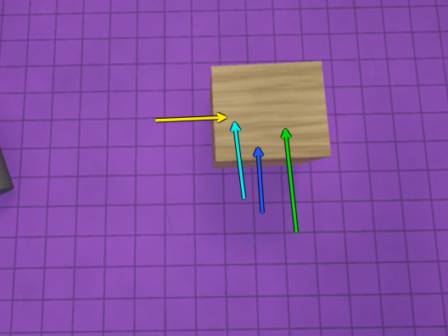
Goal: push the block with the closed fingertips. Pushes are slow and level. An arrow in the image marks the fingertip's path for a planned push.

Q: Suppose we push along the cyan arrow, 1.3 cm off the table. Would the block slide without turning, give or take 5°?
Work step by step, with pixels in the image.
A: The push goes from (244, 198) to (234, 123).
In the image, it goes mostly up.
The center of mass is at (260, 122). Projected to the push's height, it's at (256, 126).
The push's line passes left of the center of mass.
Pushing up, left of the center of mass, turns it clockwise.
Answer: No.
